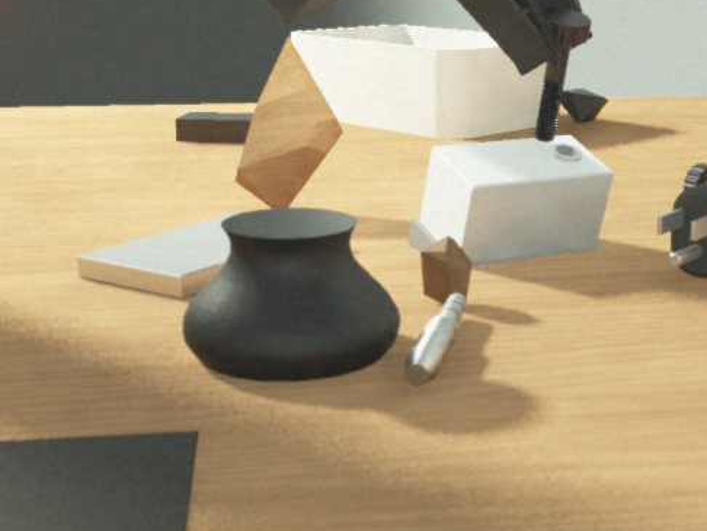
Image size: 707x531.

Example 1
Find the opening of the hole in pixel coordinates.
(566, 150)
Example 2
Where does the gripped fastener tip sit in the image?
(544, 137)
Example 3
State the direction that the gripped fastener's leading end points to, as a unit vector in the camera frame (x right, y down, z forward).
[-0.14, 0.86, 0.49]
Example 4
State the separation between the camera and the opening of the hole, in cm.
47.8 cm
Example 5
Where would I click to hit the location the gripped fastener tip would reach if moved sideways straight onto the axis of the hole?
(566, 149)
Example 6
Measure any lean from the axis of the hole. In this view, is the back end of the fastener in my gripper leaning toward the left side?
Yes
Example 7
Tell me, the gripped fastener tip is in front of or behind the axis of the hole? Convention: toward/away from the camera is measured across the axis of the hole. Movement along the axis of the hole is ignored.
behind
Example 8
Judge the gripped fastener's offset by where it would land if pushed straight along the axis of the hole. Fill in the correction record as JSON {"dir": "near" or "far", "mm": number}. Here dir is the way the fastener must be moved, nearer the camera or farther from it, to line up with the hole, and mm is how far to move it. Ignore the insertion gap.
{"dir": "near", "mm": 6.1}
